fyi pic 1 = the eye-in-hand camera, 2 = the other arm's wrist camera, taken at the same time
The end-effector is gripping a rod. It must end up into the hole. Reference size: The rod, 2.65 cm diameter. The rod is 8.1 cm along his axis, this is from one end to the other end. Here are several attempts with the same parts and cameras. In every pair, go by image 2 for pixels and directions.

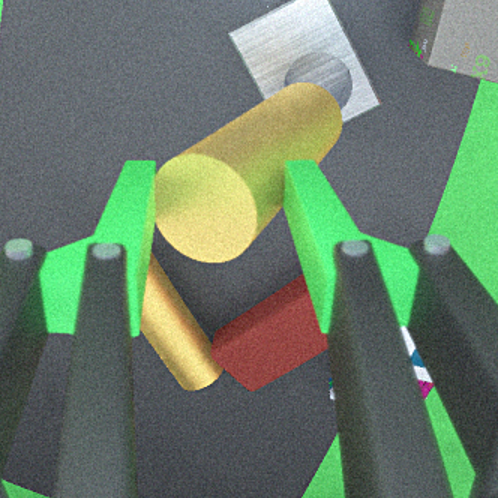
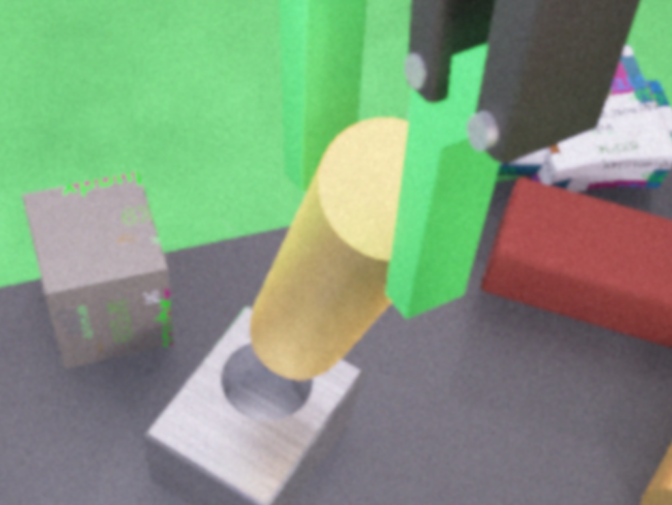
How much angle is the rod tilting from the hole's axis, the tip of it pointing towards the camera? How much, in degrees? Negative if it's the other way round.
-15
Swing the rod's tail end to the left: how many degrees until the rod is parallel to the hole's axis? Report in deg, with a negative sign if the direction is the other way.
8
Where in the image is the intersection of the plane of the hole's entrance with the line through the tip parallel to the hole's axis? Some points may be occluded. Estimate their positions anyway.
[290, 387]

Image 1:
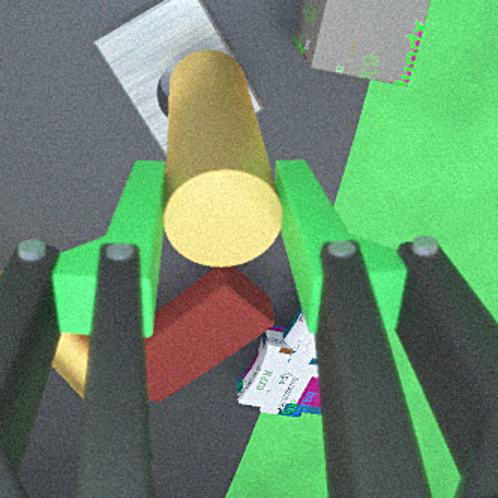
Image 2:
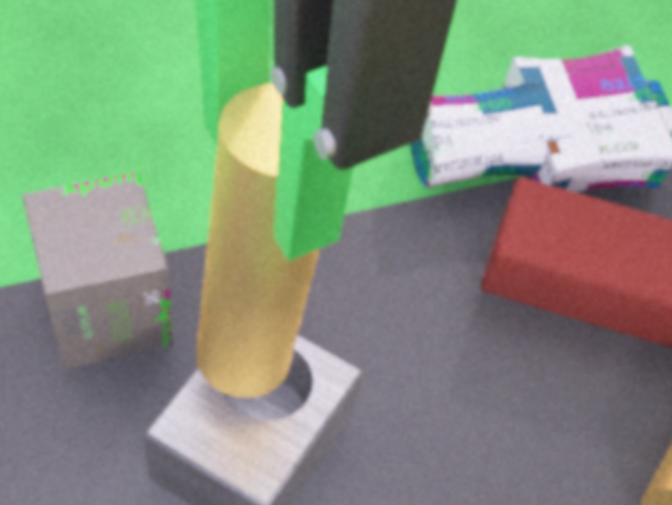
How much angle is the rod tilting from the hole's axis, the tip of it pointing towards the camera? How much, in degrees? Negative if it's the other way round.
4
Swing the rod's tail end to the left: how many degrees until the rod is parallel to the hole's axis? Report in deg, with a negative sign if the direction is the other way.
4
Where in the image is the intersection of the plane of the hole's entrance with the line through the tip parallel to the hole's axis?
[242, 373]

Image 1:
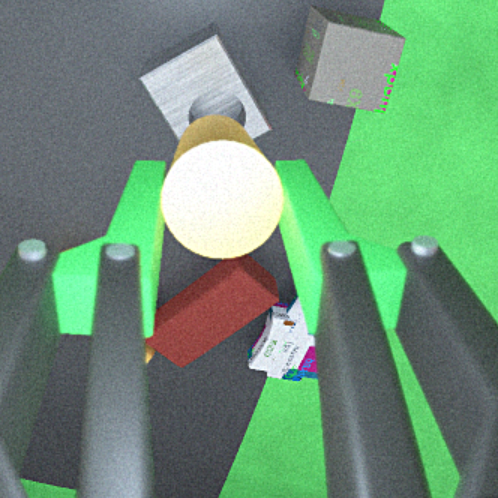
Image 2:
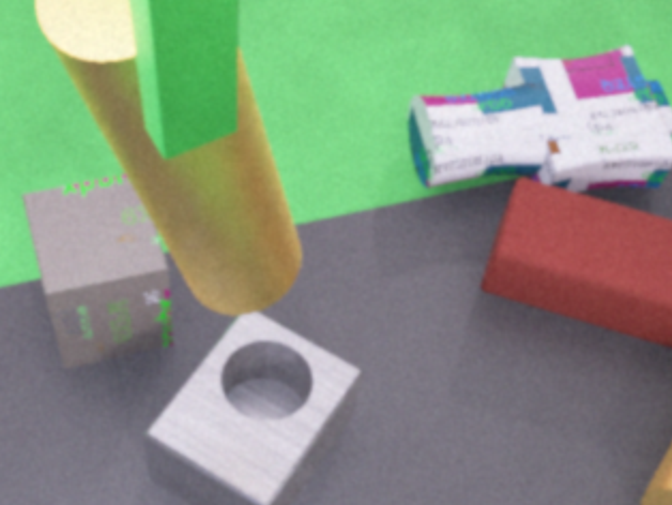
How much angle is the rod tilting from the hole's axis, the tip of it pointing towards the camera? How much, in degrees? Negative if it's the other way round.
-9
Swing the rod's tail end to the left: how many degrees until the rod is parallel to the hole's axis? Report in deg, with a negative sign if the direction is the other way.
-14
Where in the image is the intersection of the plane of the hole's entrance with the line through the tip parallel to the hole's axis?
[236, 402]
